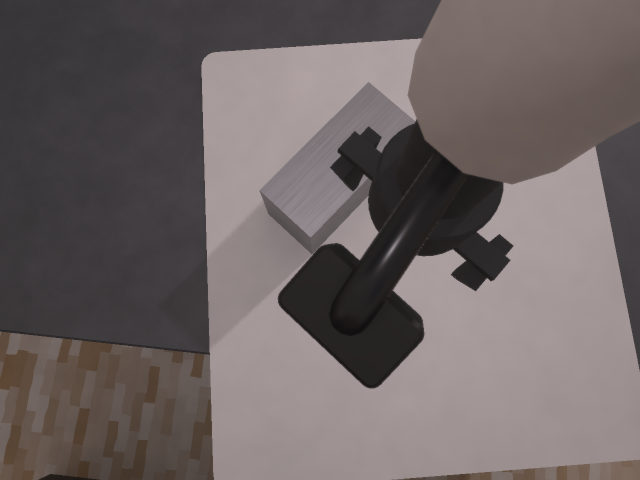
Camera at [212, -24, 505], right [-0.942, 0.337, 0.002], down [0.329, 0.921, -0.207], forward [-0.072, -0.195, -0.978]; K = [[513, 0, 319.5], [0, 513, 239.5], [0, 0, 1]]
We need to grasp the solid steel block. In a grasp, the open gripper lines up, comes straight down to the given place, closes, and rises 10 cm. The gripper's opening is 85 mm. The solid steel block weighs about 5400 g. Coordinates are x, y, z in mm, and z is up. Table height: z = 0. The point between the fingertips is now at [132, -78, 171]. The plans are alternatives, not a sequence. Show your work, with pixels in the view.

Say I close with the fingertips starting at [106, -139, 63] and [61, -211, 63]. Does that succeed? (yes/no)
Open fingertips: [386, 185] and [403, 100]
Their height above the table: 63 mm
Way in: clear.
The fingers overlap it by 17 mm from their tips.
They meet a corner or a slope.
That's too steep for friction to hold.
Answer: no

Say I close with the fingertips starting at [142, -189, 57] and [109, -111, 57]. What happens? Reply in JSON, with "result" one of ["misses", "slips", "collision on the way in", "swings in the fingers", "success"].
Open fingertips: [329, 150] and [393, 215]
Their height above the table: 57 mm
Way in: a finger hits the solid steel block at [327, 142].
Answer: {"result": "collision on the way in"}

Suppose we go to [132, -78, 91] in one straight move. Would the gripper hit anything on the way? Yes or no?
Path of the gripper's tip: [403, 229] to [387, 251]
Height above the table: 171 mm to 91 mm
Nothing is in the way.
Answer: No

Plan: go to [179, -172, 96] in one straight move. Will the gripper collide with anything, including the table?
Path of the gripper's tip: [403, 229] to [296, 165]
Height above the table: 171 mm to 96 mm
Nothing is in the way.
Answer: No
